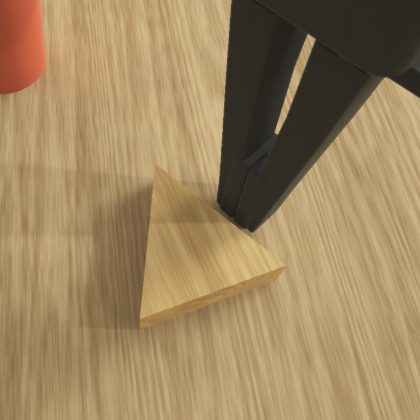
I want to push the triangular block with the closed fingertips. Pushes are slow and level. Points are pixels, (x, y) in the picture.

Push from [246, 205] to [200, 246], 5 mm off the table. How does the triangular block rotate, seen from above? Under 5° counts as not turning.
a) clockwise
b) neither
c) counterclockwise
b
